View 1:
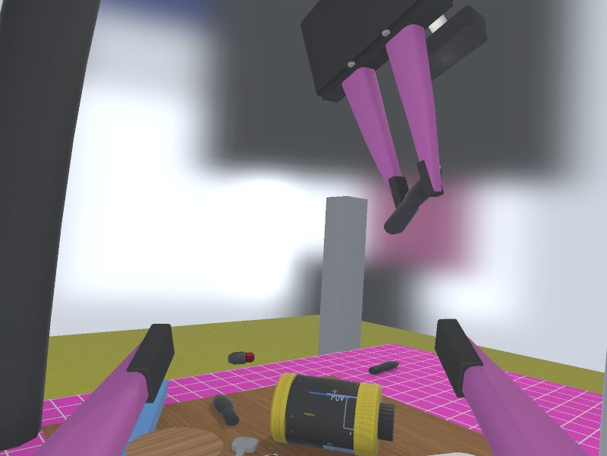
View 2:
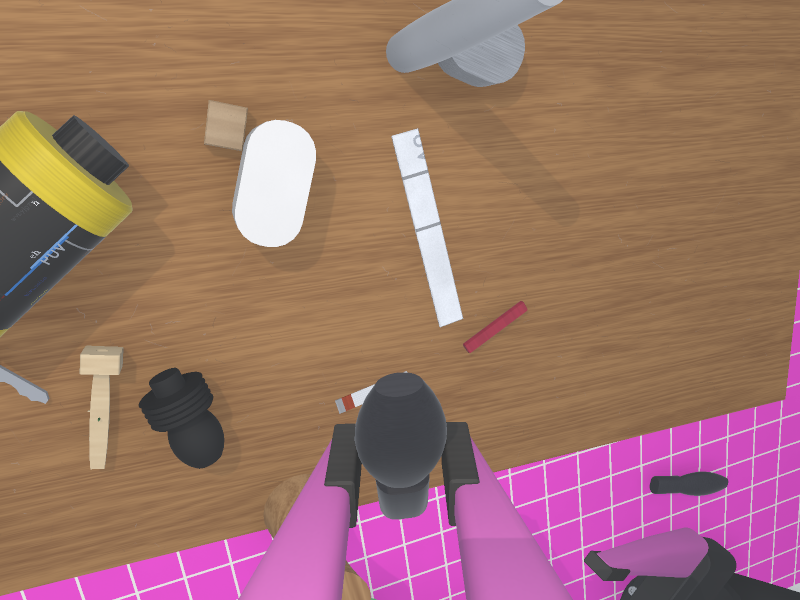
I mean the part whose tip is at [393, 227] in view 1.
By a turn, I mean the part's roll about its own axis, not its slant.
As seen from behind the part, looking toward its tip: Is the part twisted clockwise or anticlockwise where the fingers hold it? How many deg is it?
6° anticlockwise

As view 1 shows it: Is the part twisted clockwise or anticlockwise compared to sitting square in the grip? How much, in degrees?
6° clockwise

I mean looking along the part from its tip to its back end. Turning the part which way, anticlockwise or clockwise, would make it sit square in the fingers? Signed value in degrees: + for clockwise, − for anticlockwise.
-6
